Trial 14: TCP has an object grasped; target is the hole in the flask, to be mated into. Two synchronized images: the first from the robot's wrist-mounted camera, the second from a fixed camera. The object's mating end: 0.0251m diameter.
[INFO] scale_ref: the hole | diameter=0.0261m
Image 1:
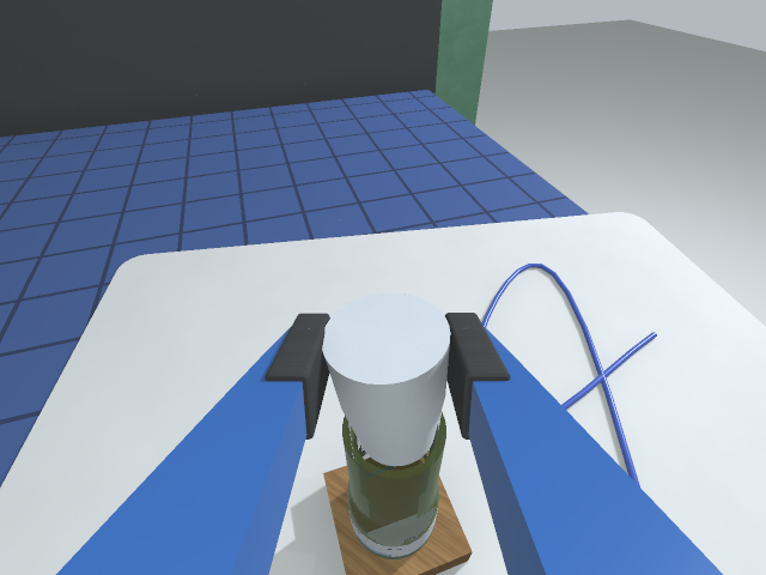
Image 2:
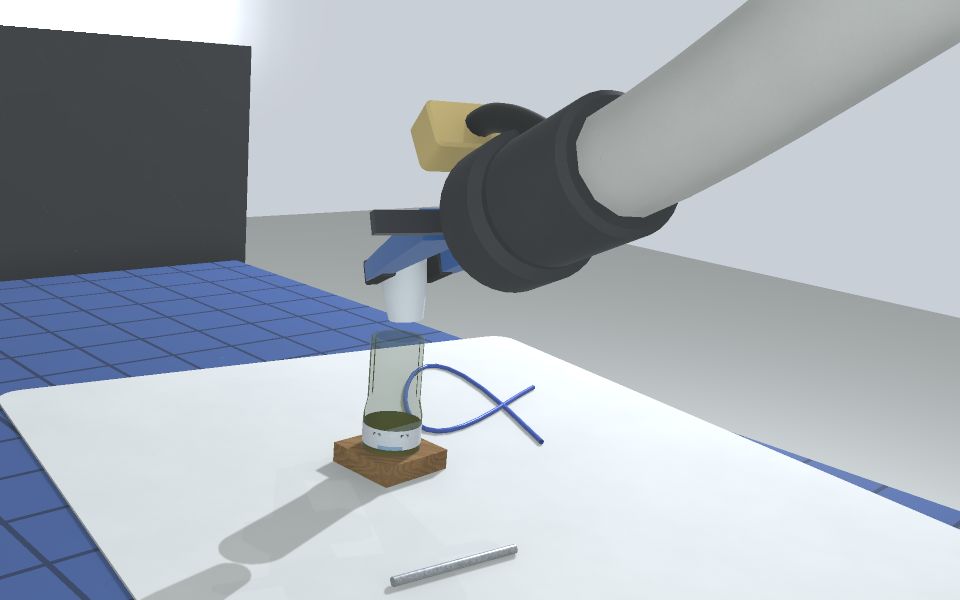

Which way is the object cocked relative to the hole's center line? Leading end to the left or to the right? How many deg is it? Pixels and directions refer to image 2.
6° right
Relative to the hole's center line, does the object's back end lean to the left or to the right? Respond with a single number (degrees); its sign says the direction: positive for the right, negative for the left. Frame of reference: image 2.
-6
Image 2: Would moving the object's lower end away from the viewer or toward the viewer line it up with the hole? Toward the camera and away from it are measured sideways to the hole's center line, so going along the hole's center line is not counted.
Away
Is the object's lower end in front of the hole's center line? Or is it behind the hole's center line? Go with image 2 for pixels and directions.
In front
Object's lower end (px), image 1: (396, 430)
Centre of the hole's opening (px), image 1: (394, 425)
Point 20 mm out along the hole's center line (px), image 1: (395, 387)
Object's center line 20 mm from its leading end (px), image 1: (390, 380)
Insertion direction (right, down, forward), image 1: [0.01, 0.74, 0.67]
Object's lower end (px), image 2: (405, 318)
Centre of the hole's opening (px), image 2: (398, 336)
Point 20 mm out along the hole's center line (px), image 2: (400, 302)
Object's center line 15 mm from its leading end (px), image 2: (404, 292)
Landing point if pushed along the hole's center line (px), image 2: (404, 340)
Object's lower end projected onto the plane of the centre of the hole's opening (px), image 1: (396, 452)
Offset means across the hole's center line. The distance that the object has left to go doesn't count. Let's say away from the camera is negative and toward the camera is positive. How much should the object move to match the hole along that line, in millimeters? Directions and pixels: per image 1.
-8.0 mm
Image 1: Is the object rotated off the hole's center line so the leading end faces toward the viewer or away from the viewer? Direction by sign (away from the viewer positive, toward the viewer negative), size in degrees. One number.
-4
